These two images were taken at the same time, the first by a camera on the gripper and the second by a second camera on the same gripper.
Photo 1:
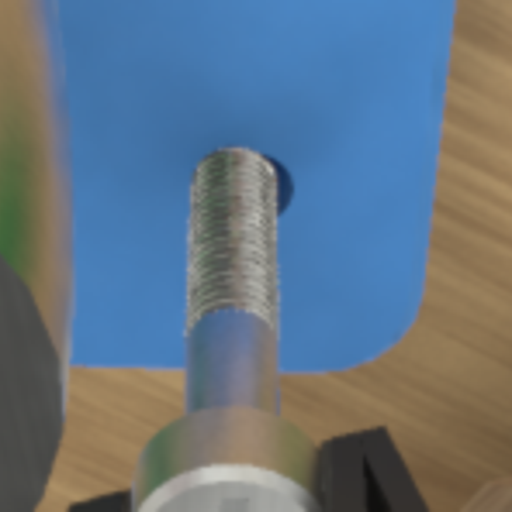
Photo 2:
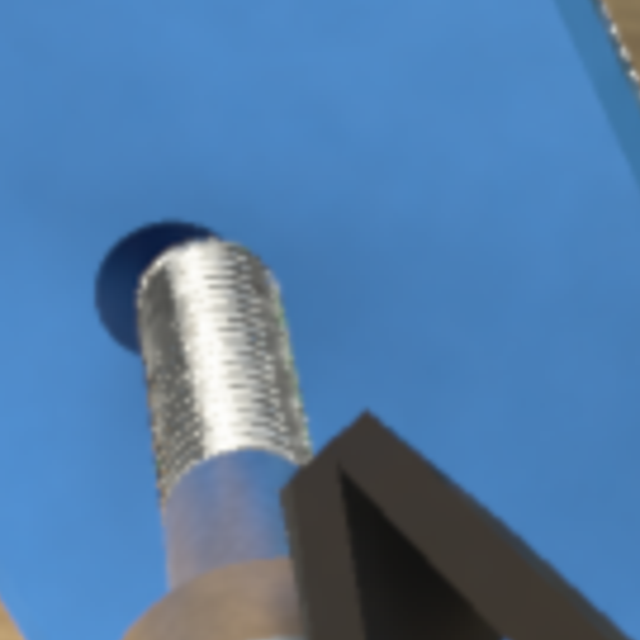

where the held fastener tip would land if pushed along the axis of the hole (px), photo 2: [207, 299]
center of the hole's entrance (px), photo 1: [248, 189]
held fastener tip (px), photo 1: [233, 179]
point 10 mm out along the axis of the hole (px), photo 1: [253, 279]
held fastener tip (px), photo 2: [208, 302]
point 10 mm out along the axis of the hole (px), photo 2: [177, 402]
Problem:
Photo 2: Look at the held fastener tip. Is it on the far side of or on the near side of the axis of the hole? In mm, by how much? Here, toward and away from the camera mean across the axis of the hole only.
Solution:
0 mm
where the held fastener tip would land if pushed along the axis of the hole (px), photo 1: [232, 177]
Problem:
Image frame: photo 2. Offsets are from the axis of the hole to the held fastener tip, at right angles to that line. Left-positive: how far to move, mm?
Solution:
1 mm
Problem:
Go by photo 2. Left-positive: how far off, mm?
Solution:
-1 mm
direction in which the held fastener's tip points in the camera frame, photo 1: [0.00, -0.38, 0.93]
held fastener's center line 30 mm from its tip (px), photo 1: [231, 473]
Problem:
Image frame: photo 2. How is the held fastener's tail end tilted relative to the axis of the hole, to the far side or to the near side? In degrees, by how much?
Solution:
far side, 1°
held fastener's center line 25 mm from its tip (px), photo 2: [258, 615]
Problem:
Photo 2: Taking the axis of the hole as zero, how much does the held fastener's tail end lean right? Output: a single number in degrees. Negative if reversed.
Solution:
2
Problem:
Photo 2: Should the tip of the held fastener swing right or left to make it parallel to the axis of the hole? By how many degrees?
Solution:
right, 2°
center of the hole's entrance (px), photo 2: [171, 292]
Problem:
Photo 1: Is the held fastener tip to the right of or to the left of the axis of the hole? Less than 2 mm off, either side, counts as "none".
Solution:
none
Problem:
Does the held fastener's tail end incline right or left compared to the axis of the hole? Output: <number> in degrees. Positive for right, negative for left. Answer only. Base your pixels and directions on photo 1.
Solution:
-2
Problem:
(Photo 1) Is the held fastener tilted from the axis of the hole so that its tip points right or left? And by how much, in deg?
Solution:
right, 2°
